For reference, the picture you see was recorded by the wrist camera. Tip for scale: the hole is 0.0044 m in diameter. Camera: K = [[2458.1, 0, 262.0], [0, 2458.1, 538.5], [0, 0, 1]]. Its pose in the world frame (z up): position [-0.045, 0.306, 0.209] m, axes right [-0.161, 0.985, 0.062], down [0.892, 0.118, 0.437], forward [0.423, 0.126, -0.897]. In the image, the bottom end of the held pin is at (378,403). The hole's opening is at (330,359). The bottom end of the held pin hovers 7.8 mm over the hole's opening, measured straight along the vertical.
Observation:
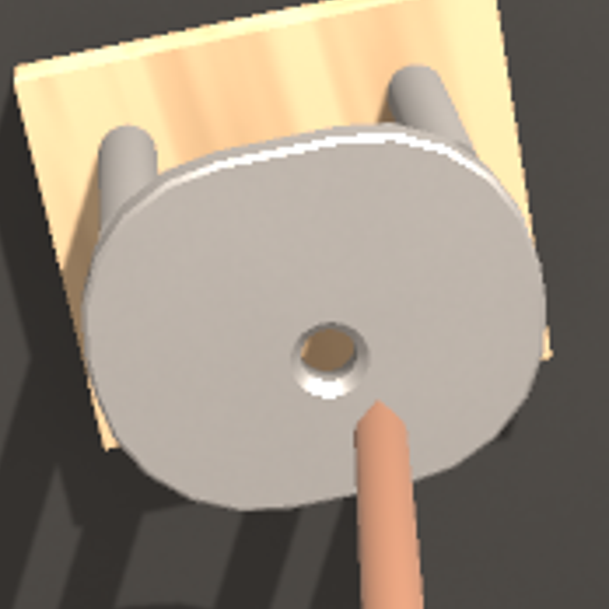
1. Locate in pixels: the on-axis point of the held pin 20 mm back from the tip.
(386,518)
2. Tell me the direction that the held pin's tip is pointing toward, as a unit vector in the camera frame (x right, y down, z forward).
[0.01, -0.44, 0.90]
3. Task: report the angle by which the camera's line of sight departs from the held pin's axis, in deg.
23
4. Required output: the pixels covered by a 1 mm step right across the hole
12.8
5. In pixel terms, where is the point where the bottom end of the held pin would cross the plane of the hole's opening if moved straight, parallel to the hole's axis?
(368,365)
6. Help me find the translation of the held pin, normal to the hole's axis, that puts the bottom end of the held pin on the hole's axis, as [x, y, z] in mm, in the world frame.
[0.0, -3.0, 0.0]
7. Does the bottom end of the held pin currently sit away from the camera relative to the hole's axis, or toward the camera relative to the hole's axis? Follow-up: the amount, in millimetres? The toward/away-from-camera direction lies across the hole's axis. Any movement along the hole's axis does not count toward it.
1 mm away
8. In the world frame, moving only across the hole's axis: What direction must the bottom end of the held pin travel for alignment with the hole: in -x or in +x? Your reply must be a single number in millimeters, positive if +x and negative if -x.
0
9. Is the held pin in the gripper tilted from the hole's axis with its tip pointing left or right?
Right
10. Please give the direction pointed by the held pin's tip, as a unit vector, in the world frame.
[-0.02, 0.08, -1.00]
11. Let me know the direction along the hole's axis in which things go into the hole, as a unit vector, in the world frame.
[0.00, 0.00, -1.00]
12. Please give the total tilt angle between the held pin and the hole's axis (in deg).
4
